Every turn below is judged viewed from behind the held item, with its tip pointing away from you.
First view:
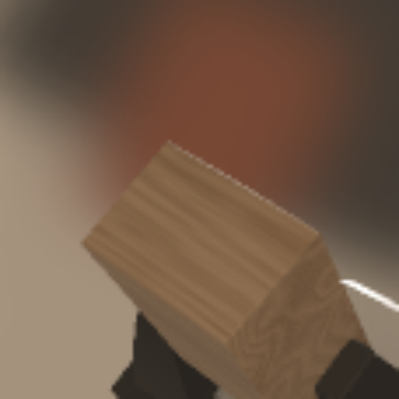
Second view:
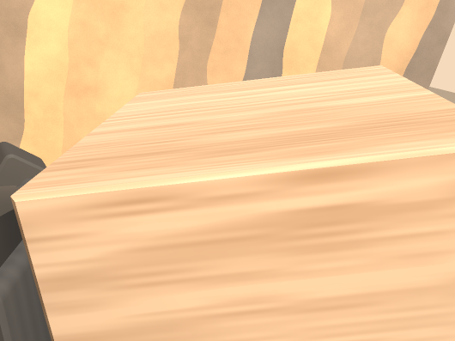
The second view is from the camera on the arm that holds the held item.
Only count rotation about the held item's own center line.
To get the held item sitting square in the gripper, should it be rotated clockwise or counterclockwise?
clockwise

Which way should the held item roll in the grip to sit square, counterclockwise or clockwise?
clockwise
